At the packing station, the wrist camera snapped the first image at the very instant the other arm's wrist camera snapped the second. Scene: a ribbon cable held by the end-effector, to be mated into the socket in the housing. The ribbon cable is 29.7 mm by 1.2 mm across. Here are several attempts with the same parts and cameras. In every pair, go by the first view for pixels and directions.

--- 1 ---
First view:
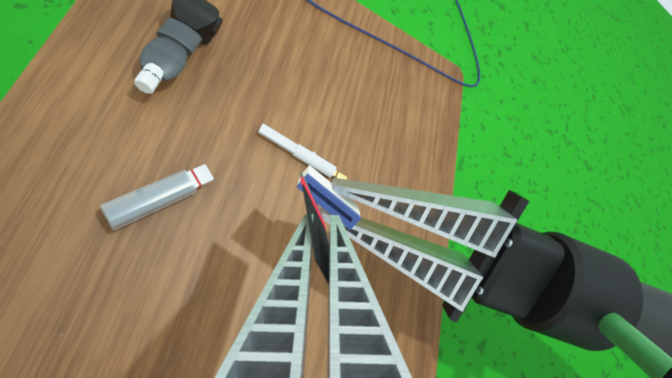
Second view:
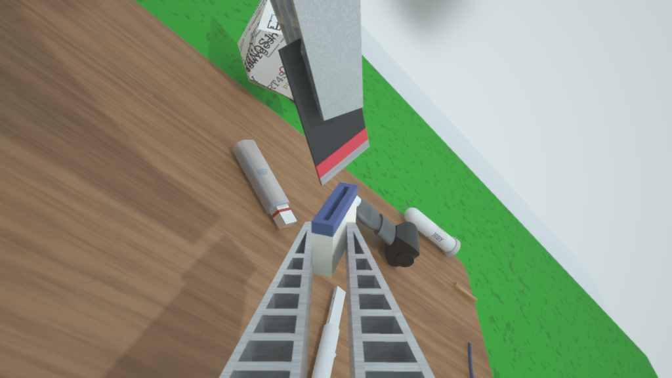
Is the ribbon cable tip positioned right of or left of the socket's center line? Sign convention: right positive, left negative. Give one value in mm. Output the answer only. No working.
-9.0
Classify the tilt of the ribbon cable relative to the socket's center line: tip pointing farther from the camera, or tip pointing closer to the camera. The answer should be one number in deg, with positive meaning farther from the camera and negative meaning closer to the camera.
-18.7
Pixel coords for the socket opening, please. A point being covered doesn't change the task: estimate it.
[329, 203]

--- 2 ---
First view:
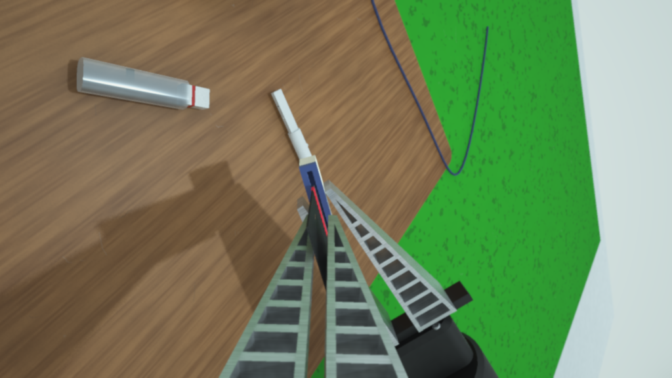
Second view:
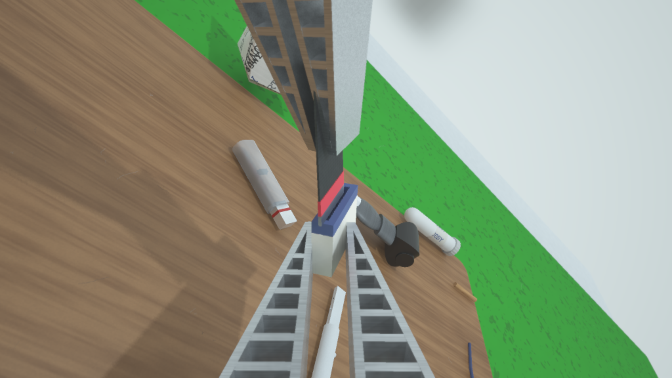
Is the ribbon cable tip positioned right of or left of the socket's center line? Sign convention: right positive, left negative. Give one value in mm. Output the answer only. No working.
1.0
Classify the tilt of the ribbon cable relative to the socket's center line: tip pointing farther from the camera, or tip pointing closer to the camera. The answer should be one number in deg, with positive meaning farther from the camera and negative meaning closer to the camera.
-0.5
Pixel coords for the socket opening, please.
[317, 200]

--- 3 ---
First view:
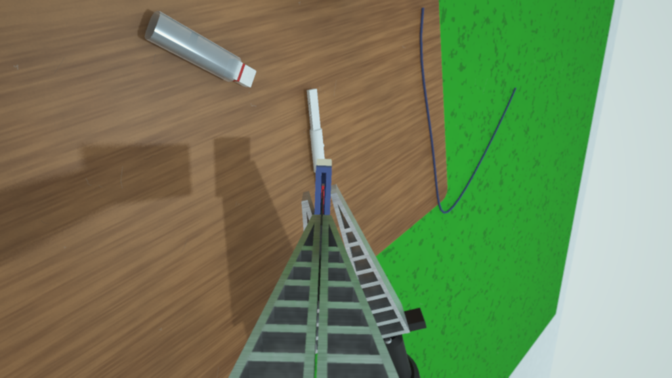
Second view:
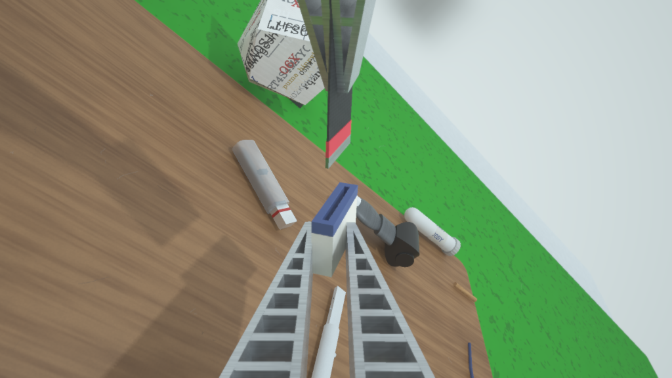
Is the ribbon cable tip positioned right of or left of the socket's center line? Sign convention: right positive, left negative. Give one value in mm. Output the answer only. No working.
0.0
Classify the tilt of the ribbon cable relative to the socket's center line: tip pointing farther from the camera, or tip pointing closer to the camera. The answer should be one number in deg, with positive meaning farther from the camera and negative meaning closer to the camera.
0.0
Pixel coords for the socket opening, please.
[322, 200]

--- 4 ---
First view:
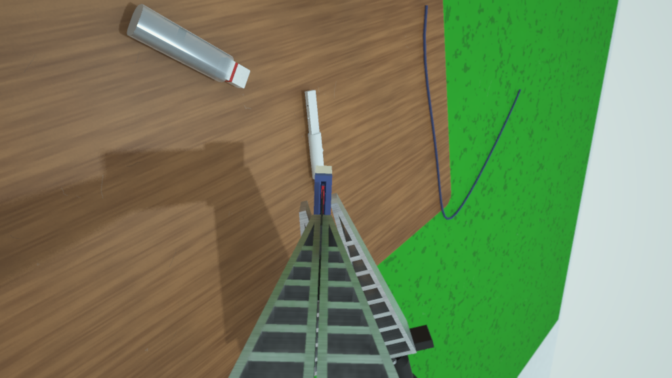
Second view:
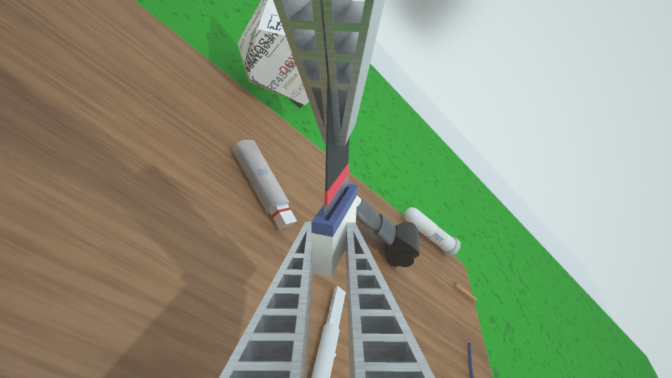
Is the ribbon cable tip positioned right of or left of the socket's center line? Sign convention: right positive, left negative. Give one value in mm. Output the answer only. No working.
0.0
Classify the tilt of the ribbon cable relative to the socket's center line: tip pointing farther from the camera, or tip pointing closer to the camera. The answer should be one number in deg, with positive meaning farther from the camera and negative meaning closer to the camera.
-0.3
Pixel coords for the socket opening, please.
[322, 211]

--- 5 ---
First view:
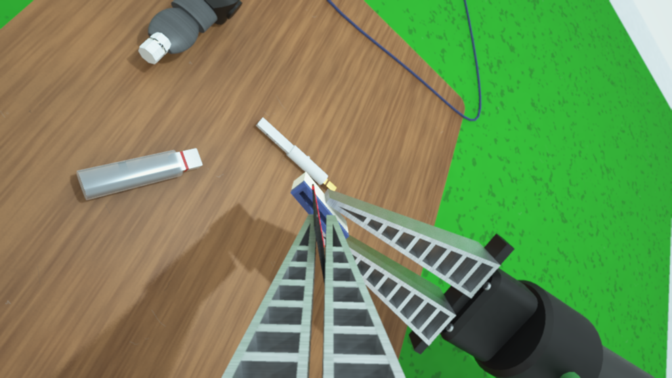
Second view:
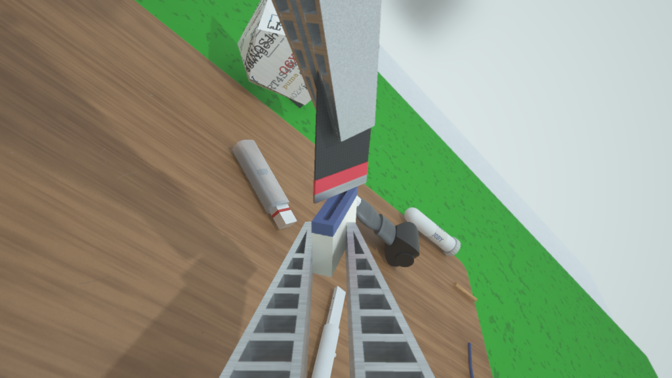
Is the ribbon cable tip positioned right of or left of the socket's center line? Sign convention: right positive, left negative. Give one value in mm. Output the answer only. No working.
-1.3
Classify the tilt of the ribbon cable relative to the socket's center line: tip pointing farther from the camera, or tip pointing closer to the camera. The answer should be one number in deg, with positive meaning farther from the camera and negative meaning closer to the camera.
-0.2
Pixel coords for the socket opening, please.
[320, 215]
